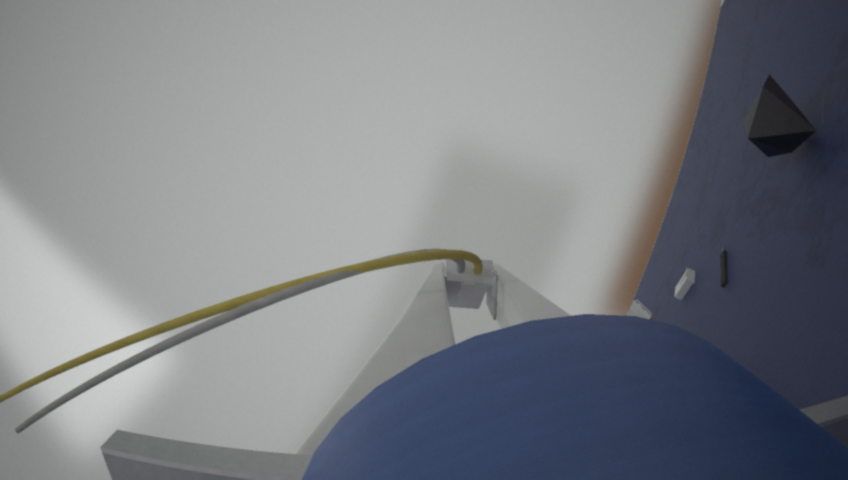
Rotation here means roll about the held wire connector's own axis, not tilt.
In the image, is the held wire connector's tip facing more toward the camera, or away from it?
Away
